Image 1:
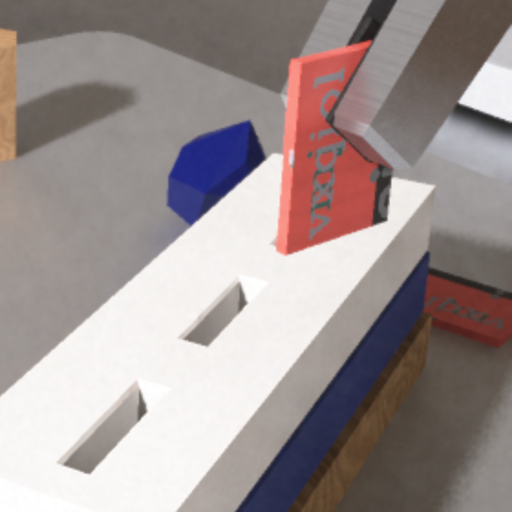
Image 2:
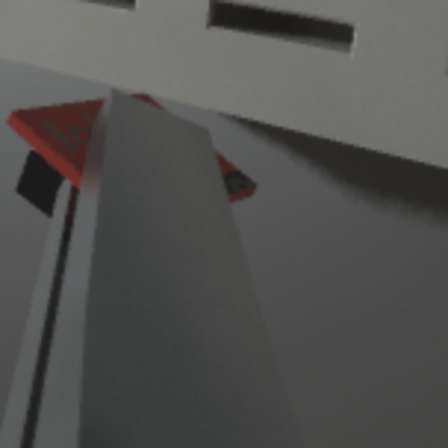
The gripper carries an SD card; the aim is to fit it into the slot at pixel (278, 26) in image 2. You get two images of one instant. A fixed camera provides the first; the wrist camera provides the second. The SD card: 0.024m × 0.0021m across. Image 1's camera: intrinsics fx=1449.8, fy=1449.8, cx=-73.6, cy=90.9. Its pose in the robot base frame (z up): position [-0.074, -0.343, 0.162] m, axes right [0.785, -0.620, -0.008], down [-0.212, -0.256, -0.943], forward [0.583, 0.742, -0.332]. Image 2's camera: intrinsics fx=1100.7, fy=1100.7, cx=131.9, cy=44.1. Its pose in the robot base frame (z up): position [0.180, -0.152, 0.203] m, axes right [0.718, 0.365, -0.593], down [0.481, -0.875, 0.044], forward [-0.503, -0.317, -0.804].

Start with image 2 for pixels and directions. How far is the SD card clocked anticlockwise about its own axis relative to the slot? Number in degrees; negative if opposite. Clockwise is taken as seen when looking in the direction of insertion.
-23
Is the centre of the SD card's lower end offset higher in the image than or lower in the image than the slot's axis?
lower
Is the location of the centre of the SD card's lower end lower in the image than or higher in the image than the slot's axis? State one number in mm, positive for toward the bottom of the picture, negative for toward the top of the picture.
17
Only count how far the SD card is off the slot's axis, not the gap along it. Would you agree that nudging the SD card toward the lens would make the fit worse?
No
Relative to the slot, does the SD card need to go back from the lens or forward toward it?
Forward toward the lens, 7 mm.
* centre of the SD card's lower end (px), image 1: x=332, y=236
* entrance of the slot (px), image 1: x=224, y=309
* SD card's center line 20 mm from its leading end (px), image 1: x=343, y=120
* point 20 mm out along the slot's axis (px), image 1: x=231, y=203
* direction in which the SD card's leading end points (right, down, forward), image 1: [0.01, 0.95, 0.32]
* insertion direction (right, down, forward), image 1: [0.01, 0.94, 0.33]
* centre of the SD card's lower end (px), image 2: x=197, y=142
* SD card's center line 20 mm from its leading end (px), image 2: x=120, y=159
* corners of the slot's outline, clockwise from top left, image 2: x=212, y=0, x=353, y=25, x=349, y=53, x=209, y=26
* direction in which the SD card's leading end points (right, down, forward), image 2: [0.58, -0.04, 0.81]
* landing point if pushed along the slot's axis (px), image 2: x=258, y=130
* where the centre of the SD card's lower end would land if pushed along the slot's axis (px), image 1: x=323, y=338
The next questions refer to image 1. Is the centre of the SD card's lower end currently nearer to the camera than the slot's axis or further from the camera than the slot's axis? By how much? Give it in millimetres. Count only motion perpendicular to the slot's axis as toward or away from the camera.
nearer, 7 mm
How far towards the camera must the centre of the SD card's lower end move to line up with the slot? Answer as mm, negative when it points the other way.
-7
